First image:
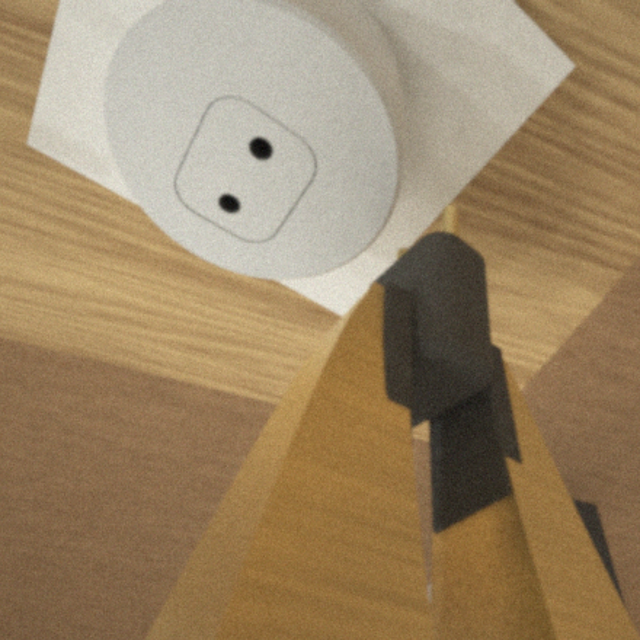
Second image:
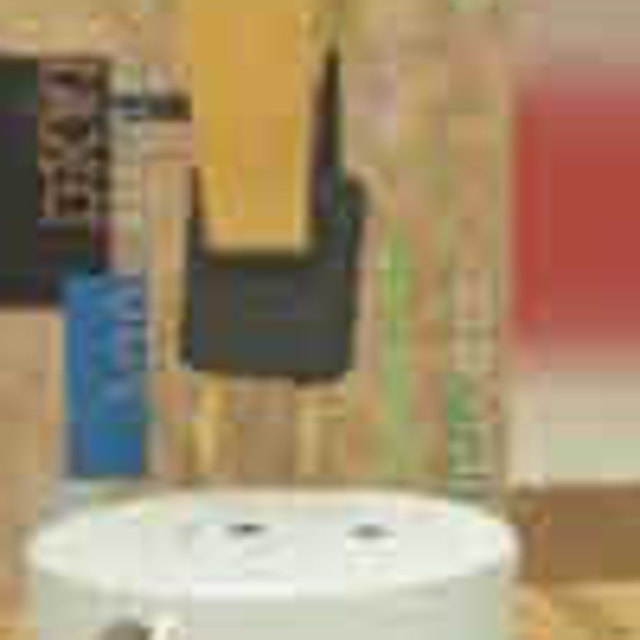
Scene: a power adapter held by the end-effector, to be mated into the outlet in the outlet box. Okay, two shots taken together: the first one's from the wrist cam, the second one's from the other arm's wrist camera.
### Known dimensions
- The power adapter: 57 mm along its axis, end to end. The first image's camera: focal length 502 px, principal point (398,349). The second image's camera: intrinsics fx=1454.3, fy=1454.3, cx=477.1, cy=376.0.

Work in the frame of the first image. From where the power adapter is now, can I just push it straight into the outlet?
No. Swing the power adapter's tail end 5° nearer to the camera, pivoting on its tip. Turn it 3° anticlockwise, as seen from its tail end. Shift the power adapter 50.2 mm to the left and 2.9 mm nearer to the camera. Then slide it straight in.
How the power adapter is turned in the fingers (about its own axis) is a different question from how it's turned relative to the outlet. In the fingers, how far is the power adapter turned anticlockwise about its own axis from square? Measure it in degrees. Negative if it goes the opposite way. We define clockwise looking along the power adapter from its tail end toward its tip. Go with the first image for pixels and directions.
-3
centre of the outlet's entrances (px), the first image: (244,177)
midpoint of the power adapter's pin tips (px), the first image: (426,232)
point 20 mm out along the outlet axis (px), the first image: (224,217)
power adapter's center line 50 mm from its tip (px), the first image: (419,372)
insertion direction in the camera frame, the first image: [0.01, -0.71, 0.71]
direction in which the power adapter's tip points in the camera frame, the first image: [0.06, -0.75, 0.65]
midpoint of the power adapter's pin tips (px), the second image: (257,471)
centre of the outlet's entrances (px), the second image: (307,531)
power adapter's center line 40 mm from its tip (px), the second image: (274,258)
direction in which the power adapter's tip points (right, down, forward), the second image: [-0.10, 0.99, 0.10]
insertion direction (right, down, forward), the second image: [-0.01, 0.99, 0.10]
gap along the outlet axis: 1.1 mm
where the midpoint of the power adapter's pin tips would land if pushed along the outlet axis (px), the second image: (257,477)
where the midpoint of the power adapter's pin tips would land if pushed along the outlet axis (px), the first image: (426,230)
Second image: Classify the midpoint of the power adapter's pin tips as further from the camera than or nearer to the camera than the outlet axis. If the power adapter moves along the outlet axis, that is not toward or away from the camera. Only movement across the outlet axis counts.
further
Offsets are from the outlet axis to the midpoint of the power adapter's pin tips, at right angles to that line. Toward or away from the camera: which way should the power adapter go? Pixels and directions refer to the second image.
Toward the camera
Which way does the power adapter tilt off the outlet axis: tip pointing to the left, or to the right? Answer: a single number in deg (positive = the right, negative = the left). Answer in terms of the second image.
-5
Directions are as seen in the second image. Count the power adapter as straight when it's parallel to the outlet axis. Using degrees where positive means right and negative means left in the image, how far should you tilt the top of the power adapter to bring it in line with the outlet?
-5°
